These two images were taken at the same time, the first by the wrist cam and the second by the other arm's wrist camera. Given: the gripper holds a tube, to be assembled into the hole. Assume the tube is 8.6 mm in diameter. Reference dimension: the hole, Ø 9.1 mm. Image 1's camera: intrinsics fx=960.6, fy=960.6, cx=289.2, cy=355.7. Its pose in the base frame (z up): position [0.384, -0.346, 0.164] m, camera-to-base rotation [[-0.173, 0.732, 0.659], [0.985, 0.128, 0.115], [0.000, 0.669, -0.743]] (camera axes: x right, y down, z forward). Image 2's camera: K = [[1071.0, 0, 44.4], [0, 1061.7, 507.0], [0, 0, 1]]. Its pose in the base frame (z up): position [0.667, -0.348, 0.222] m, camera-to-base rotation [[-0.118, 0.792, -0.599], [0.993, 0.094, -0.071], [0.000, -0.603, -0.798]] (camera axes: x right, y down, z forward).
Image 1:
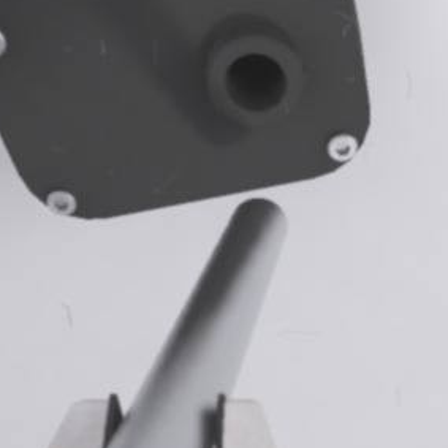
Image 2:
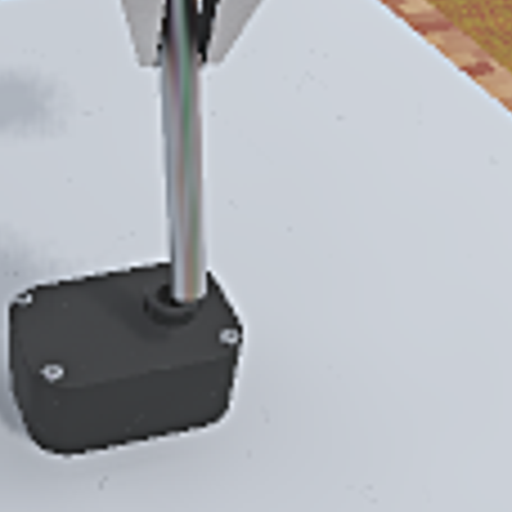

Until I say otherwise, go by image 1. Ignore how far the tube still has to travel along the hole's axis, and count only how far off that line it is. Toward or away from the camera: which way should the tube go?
Toward the camera
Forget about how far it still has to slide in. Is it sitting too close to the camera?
No
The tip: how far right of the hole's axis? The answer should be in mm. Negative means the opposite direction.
+1.6
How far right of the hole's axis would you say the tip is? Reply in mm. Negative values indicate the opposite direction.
+1.6
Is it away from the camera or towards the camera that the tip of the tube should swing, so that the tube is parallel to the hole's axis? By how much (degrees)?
16° towards
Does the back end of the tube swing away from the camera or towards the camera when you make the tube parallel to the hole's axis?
Away
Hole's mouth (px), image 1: x=255, y=83
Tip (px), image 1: x=259, y=225
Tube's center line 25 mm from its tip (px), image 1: x=232, y=287
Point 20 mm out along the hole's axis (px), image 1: x=251, y=153
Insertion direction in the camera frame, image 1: [0.00, -0.67, 0.74]
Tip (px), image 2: x=189, y=292
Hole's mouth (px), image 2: x=173, y=294
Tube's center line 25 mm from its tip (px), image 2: x=184, y=193
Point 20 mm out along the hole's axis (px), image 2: x=180, y=233
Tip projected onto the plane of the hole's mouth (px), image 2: x=183, y=334
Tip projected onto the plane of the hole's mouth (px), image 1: x=261, y=174
